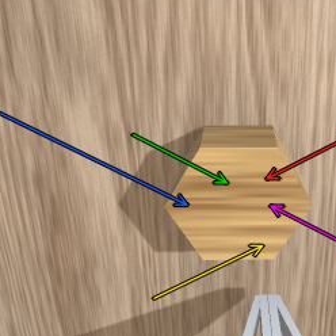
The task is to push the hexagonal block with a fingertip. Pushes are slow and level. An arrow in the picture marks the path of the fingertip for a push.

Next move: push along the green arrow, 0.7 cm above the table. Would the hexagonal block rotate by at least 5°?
No
